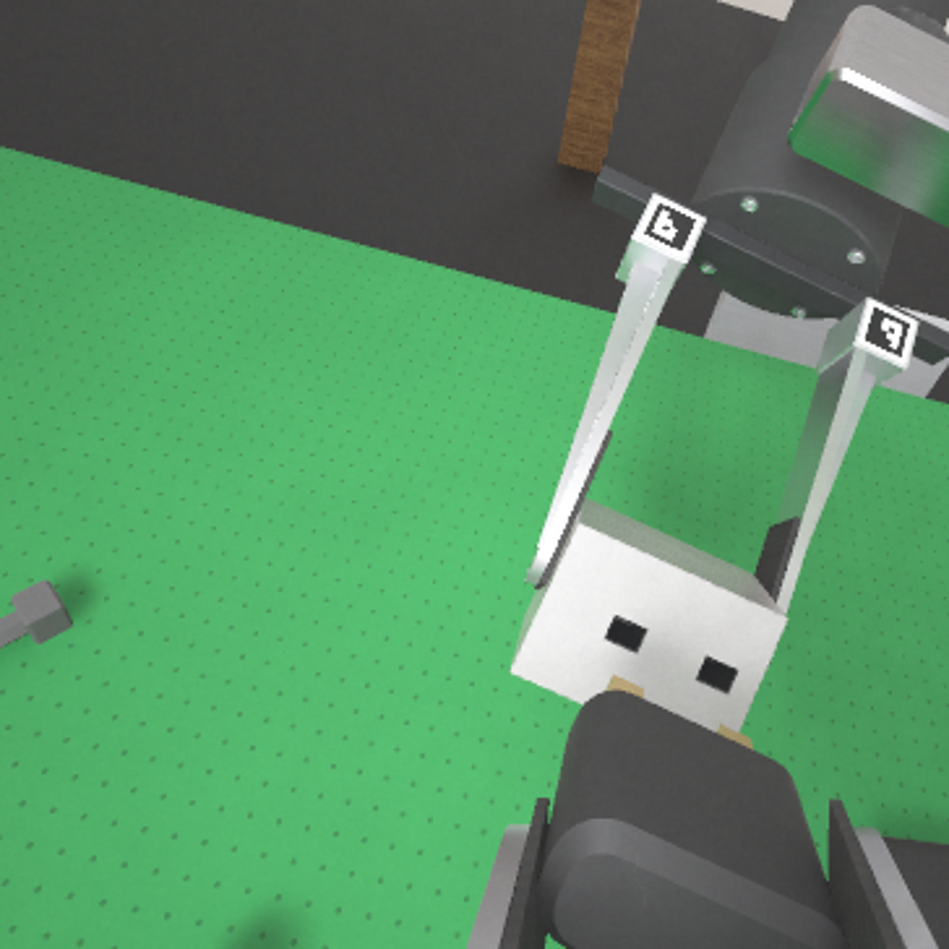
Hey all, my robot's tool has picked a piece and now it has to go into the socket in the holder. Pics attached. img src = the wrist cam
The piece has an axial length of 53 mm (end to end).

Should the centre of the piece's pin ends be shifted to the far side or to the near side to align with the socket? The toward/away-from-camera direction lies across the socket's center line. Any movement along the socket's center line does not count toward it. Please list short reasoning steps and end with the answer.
Leading end at [677, 714], socket at [671, 654]
Gap along the axis ≈ 22.7 mm
Pushed straight in, it lands at [664, 666]
Its miss has a component of 9.5 px to the far side
Scale that way ≈ 4.67 px/mm
Offset = 9.5 / 4.67 = 2.0 mm
Answer: near side

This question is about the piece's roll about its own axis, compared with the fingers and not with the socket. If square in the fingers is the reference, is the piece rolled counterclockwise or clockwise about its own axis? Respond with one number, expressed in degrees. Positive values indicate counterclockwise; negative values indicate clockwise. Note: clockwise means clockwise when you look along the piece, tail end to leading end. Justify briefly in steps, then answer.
Across its leading end, its midline runs from [608, 682] to [745, 746]
Square in the fingers, that would run from [601, 714] to [752, 715]
So it's rolled about 24° clockwise
Answer: -24

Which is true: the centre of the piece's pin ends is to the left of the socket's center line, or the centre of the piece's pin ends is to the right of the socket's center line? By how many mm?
left, 2.1 mm

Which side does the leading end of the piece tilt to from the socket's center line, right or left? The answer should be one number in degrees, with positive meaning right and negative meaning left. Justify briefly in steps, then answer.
Leading end at [677, 714]
50 mm back along its center line: [693, 927]
If it were straight, that would be at [726, 905]
The difference has a component of 37.2 px left
At about 8.47 px/mm, that's 37.2 / 8.47 = 4.4 mm
Its tail end leans asin(4.4 / 50) = 5° that way, so its leading end points right
Answer: +5

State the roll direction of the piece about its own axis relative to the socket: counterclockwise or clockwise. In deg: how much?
0°

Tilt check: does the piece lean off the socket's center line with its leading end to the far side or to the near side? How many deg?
near side, 1°

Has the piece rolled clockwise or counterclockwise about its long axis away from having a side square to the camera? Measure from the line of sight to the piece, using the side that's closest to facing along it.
clockwise
